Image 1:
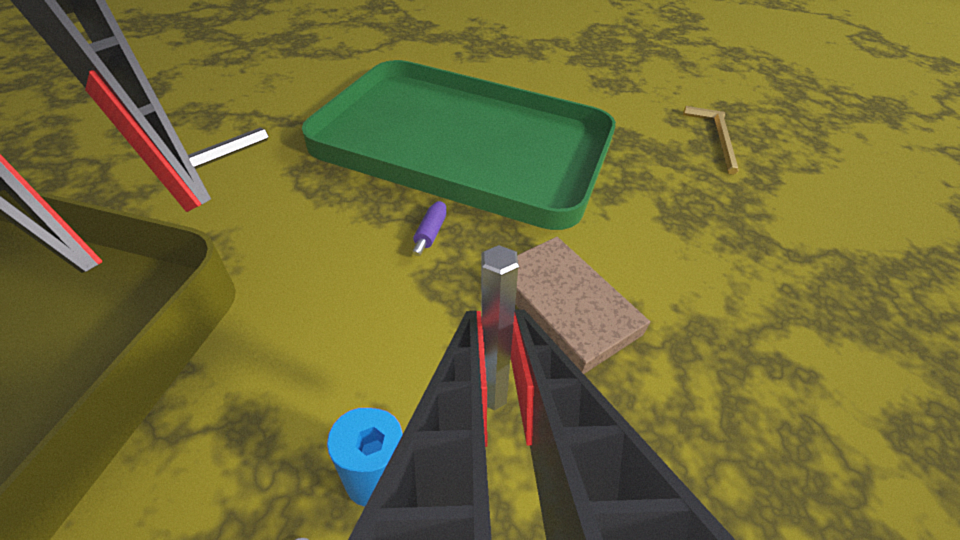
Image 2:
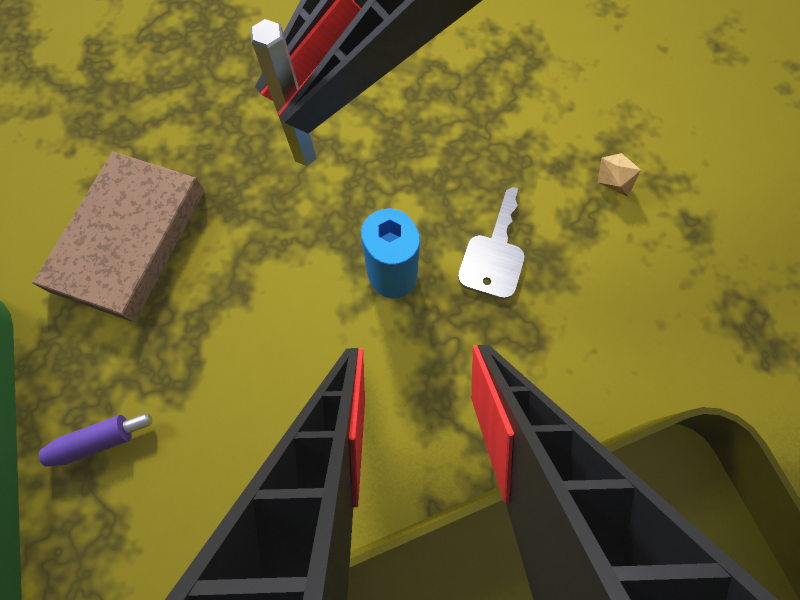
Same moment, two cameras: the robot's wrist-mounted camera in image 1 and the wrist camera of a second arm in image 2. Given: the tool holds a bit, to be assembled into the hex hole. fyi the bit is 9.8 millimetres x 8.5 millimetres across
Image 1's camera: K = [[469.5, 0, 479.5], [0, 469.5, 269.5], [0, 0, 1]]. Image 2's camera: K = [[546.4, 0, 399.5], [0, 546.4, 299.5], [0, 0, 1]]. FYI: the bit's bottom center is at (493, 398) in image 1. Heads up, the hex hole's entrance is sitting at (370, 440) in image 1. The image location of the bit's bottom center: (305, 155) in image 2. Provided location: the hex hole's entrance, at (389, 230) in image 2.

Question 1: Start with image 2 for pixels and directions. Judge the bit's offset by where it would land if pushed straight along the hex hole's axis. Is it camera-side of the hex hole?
No.
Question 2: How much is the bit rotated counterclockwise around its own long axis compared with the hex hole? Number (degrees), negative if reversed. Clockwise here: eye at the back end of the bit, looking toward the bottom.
8
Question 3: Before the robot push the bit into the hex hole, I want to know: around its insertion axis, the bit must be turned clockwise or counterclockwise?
Clockwise
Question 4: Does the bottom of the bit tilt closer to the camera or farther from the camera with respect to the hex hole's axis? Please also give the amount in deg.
farther, 4°
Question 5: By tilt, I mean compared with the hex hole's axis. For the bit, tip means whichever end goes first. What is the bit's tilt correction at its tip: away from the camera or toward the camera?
The tip needs 4° toward the camera.
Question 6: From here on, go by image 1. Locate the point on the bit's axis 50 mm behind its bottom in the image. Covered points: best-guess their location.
(497, 303)
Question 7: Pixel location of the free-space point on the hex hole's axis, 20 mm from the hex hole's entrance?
(363, 415)
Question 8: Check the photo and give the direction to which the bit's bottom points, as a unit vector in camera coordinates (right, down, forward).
[0.00, 0.70, 0.72]
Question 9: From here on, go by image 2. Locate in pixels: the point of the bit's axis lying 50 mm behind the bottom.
(278, 71)
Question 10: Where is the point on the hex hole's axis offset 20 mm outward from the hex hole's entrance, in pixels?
(388, 206)
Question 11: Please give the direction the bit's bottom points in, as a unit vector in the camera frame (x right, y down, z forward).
[0.00, 0.26, 0.97]
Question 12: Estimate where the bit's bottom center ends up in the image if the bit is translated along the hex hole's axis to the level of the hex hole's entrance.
(310, 172)
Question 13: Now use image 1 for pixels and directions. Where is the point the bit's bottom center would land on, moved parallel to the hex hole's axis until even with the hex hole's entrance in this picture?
(490, 413)
